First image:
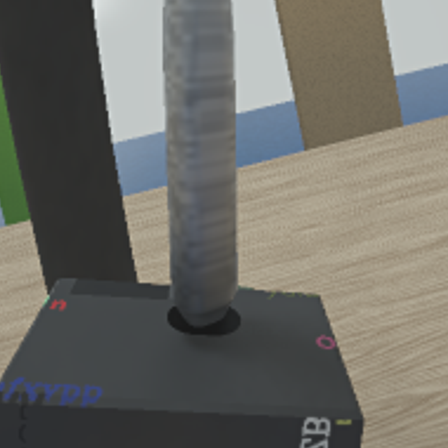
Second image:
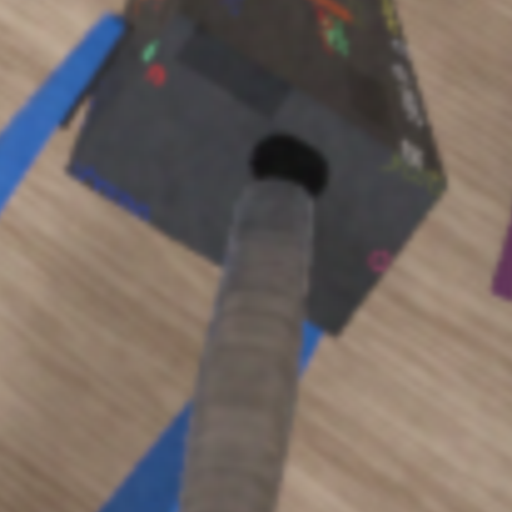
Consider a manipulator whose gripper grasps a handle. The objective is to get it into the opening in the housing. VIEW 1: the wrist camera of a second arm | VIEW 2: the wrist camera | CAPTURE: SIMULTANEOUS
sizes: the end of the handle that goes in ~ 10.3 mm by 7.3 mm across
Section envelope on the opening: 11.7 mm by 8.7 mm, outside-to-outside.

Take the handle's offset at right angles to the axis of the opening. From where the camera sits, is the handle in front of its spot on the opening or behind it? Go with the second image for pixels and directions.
behind

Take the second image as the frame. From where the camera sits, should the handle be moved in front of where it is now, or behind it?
in front

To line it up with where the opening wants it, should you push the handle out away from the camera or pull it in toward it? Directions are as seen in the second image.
Pull in

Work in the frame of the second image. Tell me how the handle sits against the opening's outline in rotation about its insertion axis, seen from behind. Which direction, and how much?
Counterclockwise, 30 degrees

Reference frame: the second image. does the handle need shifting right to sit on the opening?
yes

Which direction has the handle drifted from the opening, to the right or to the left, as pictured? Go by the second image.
It has drifted to the left.

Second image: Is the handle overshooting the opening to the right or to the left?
left

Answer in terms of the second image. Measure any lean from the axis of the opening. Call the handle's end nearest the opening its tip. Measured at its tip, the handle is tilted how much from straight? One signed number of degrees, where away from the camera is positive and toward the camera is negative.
+4°

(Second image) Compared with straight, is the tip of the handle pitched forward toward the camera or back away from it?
The tip is pitched back away from the camera.

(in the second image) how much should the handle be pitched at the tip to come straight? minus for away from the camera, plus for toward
+4°

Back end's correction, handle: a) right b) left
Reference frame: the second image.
a

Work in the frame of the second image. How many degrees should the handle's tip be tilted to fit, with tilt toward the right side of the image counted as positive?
-5°

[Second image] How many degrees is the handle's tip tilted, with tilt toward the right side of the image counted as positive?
5°
